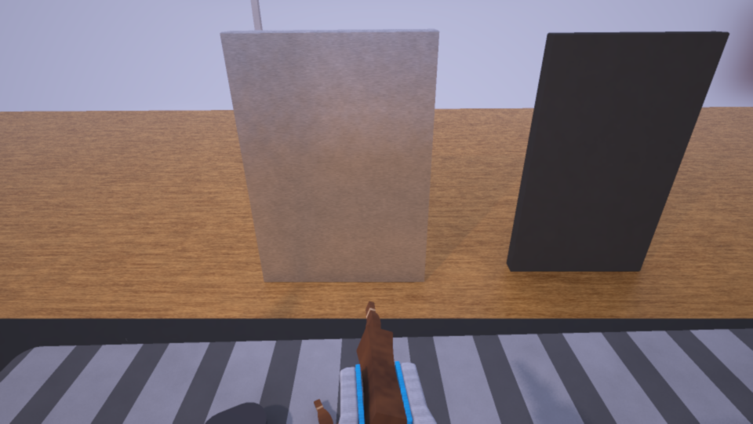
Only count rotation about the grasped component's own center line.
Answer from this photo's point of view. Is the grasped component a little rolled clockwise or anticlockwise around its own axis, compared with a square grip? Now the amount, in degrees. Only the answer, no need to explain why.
22 deg clockwise
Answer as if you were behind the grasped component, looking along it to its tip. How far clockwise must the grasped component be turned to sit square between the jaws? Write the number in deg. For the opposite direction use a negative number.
-22
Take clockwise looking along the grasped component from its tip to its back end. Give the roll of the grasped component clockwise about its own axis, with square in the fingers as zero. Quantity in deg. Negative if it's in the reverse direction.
-22
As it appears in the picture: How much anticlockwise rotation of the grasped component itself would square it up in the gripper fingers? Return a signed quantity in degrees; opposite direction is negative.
+22
